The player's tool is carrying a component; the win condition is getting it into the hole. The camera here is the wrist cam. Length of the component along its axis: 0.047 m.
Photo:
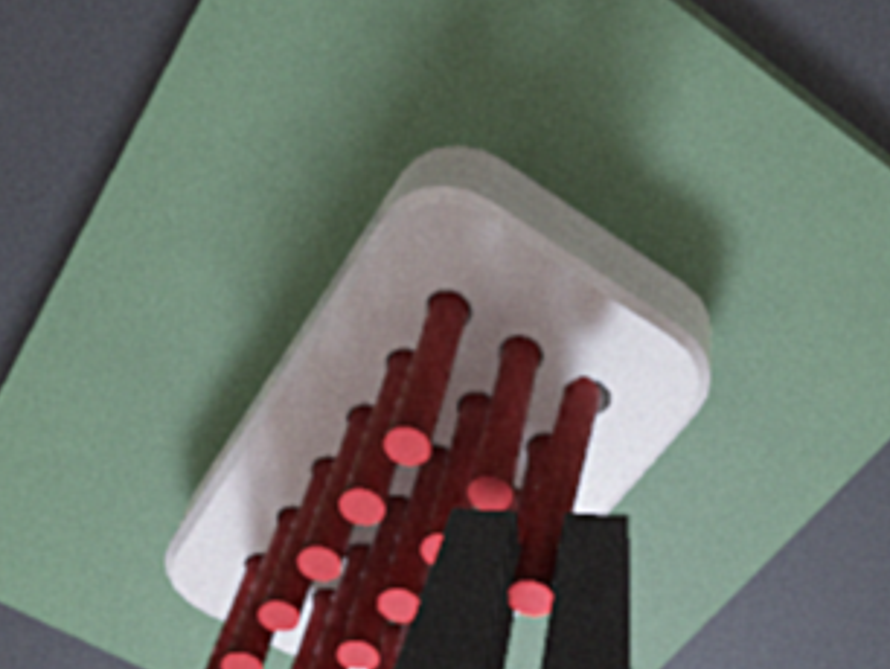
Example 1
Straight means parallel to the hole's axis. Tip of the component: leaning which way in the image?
Right

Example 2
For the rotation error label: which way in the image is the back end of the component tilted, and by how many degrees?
Left, 3°

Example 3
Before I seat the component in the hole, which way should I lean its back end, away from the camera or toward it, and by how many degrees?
Toward the camera, by 3 degrees.

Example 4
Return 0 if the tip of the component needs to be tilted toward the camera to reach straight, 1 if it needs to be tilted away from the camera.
1

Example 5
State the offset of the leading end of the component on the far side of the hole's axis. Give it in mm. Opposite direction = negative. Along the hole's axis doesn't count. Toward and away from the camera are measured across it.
-6.1

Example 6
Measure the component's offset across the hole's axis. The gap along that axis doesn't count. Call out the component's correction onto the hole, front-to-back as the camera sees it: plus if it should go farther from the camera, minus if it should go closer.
+6.1 mm

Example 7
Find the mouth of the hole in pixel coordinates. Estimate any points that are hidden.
(590, 397)

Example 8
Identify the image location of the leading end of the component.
(585, 382)

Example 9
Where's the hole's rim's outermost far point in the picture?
(587, 415)

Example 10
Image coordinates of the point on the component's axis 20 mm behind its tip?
(564, 465)

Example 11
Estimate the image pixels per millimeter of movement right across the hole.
6.6

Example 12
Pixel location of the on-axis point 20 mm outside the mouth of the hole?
(578, 474)

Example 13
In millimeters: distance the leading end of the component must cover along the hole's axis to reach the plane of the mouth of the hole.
5.4 mm

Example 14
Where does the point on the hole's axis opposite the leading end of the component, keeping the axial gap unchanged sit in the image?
(587, 417)

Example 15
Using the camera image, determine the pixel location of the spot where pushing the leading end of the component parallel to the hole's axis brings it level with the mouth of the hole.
(588, 362)

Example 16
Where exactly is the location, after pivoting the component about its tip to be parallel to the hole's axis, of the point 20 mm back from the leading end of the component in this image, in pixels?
(572, 461)
